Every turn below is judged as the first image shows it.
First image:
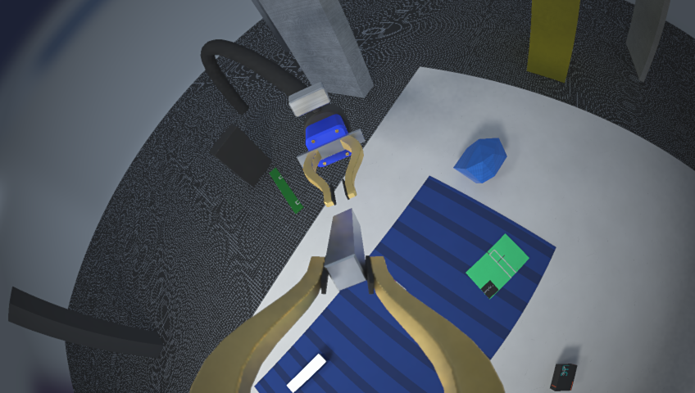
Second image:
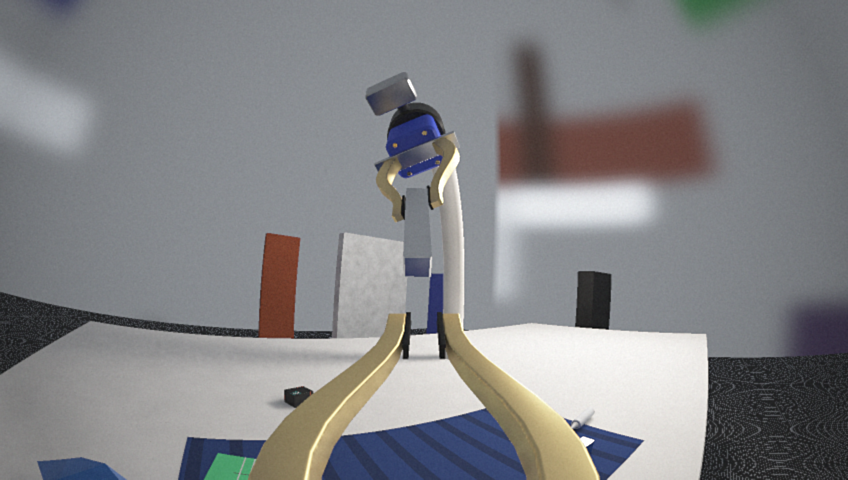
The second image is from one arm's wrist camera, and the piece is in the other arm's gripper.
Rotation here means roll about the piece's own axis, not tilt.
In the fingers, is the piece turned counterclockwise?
Yes

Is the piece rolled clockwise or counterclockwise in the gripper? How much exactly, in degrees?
25° counterclockwise
